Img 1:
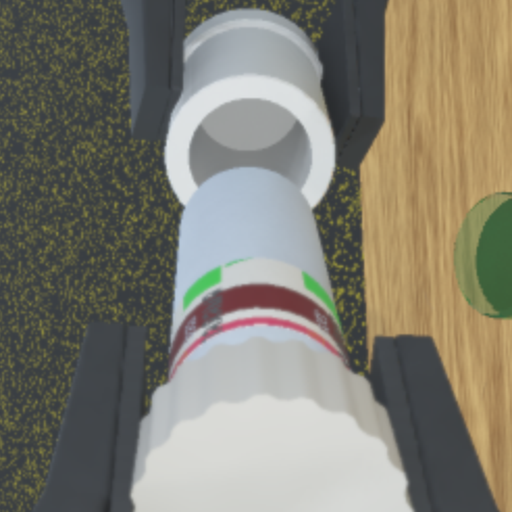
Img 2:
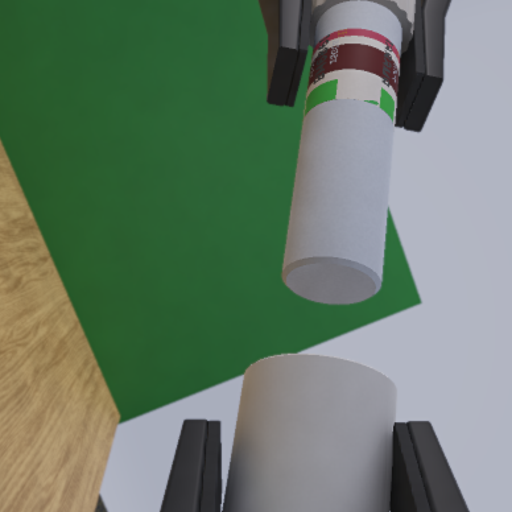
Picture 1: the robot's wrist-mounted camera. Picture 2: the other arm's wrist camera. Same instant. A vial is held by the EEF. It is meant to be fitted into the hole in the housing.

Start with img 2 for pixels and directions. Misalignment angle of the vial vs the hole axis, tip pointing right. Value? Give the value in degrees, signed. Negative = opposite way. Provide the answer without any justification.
0.2

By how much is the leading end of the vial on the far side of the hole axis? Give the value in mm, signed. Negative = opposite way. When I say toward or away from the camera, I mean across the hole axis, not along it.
4.0

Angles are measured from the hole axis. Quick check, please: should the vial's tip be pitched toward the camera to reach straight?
Yes
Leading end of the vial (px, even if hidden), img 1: (247, 229)
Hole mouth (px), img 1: (250, 157)
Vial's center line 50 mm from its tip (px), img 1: (257, 363)
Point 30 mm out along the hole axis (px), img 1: (252, 217)
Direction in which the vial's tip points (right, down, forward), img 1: [0.07, -0.29, 0.96]
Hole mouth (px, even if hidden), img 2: (319, 385)
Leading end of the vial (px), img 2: (330, 284)
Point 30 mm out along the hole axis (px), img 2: (334, 258)
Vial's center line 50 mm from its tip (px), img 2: (350, 103)
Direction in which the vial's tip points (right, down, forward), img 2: [-0.14, 0.91, -0.39]
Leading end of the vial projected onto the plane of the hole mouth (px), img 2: (318, 392)
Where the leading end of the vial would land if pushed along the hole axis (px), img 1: (245, 177)

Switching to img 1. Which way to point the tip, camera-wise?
Toward the camera.
